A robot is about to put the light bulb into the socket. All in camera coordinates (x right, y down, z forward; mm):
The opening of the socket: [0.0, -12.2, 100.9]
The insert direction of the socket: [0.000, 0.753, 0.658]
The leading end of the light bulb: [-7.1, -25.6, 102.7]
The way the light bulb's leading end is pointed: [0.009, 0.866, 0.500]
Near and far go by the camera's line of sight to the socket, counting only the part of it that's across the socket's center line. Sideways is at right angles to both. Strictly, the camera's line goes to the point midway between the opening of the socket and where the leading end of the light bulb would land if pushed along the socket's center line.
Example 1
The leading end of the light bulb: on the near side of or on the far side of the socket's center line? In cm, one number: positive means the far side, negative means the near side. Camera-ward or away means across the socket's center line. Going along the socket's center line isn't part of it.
1.05

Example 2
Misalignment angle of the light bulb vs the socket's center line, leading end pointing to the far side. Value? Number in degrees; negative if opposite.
-11.2

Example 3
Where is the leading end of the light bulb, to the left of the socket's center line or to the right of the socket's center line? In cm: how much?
0.67 cm left
